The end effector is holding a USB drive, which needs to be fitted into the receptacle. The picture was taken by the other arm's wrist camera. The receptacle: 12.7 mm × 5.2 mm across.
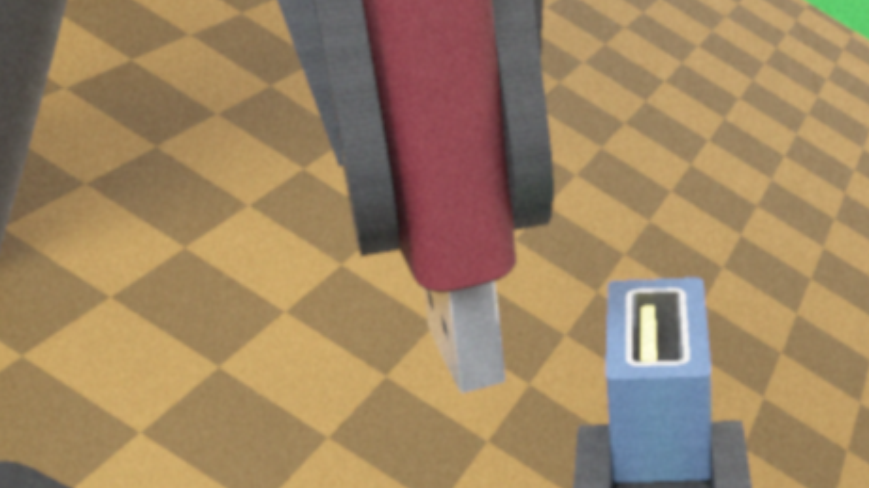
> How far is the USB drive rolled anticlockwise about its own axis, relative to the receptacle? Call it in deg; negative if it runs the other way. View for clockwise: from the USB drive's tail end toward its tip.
21.9
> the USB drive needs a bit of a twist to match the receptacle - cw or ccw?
cw
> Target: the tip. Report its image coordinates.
(466, 355)
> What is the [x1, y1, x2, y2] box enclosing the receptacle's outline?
[631, 291, 684, 363]
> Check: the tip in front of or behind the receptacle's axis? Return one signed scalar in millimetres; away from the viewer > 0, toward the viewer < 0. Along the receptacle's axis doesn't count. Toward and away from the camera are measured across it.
-4.6
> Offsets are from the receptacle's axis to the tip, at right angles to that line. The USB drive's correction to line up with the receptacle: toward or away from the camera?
Away
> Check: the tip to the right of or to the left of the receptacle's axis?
Left
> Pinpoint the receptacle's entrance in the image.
(656, 325)
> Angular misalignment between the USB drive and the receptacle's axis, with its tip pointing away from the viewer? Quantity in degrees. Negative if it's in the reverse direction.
0.0
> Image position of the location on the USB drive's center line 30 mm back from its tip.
(431, 73)
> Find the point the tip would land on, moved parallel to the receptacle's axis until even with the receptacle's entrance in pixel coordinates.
(467, 367)
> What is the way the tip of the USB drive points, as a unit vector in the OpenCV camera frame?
[0.04, 0.85, 0.52]
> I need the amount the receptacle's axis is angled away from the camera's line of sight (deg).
55.5°
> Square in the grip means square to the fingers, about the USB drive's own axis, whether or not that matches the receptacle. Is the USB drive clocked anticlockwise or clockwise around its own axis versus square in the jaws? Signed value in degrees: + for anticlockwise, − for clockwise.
6.4
